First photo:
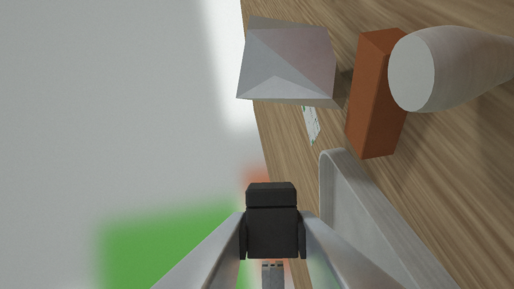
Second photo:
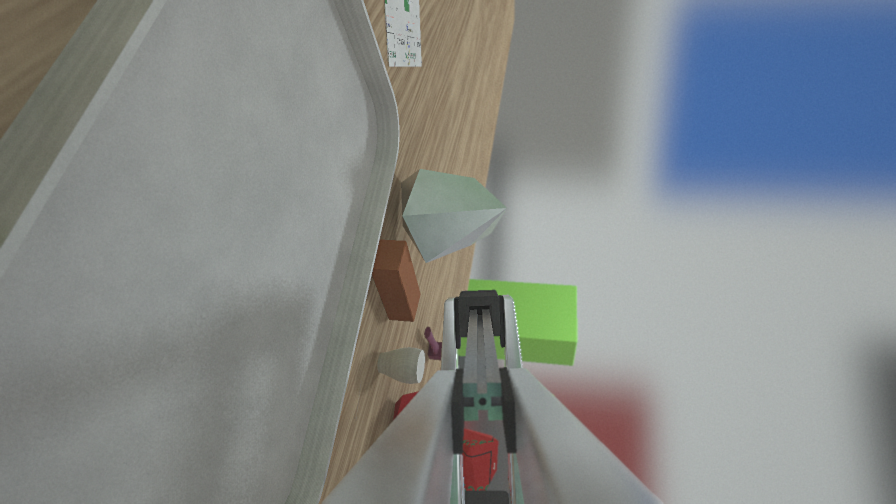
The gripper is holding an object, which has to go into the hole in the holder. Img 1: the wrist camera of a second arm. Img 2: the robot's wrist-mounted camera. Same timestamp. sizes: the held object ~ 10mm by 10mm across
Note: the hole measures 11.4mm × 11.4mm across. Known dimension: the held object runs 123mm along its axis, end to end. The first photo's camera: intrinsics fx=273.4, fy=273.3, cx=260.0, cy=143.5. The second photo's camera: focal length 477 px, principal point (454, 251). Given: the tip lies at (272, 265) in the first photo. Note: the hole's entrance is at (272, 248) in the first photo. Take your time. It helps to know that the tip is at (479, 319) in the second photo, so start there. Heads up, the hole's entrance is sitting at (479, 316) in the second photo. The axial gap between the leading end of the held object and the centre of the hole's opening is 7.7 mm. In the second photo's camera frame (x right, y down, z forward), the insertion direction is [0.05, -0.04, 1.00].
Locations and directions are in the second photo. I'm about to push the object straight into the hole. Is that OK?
Yes. It's lined up and straight, so slide it straight in.
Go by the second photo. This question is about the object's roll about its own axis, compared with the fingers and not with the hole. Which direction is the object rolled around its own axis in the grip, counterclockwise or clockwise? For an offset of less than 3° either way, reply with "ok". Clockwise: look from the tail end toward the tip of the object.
ok
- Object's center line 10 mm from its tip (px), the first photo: (273, 287)
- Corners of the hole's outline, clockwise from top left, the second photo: (468, 306), (489, 305), (490, 327), (469, 327)
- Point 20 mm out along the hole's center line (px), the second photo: (479, 323)
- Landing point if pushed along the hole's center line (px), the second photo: (479, 316)
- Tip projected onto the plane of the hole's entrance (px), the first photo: (272, 248)
